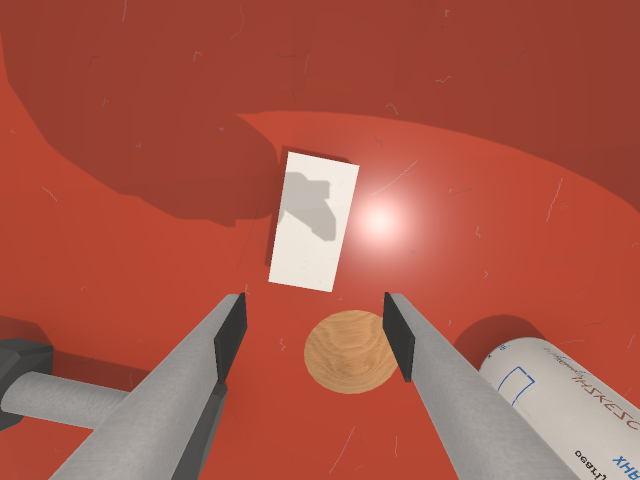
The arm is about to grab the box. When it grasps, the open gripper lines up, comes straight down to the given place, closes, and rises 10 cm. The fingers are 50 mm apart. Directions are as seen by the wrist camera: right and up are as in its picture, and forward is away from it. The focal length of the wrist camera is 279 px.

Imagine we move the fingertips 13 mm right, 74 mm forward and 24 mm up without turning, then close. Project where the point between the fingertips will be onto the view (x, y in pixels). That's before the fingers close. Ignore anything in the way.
(338, 243)

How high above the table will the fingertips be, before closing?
15 mm

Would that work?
No.

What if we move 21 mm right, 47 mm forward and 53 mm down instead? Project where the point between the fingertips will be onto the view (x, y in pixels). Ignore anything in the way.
(355, 387)

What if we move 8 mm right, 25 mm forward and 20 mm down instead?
(332, 340)

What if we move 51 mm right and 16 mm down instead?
(454, 353)

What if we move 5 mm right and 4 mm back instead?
(328, 312)

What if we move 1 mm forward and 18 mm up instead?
(315, 261)

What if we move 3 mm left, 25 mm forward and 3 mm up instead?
(309, 289)

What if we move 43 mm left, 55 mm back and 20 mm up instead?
(54, 276)

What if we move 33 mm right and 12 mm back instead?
(416, 319)
